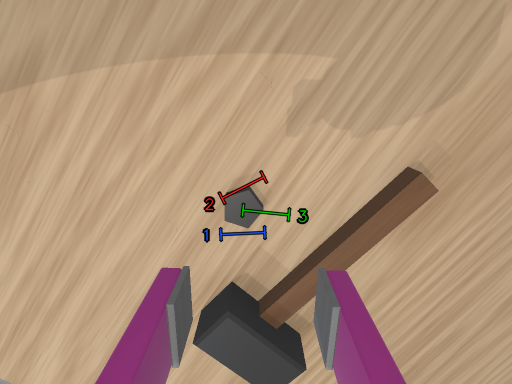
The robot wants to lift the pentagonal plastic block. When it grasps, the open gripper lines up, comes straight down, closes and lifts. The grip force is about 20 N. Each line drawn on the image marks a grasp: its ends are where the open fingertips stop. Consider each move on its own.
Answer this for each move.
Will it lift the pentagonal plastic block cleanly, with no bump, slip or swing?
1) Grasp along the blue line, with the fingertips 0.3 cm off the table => No.
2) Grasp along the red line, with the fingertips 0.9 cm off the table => No.
